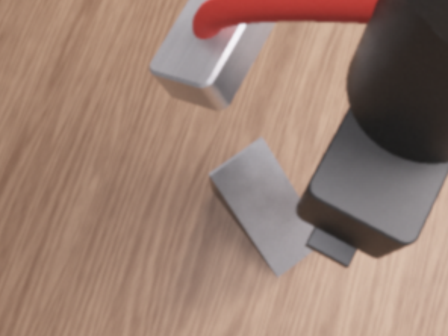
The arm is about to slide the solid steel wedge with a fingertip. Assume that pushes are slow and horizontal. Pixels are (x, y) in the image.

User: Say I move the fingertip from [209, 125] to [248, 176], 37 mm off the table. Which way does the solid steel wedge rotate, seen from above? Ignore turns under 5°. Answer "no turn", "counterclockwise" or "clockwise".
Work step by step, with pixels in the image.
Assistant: In the image, it goes mostly down.
The center of mass is at [259, 198]. Projected to the push's height, it's at [260, 190].
The push's line passes through the center of mass.
Pushing down, through the center of mass, slides it with almost no turn.
Answer: no turn
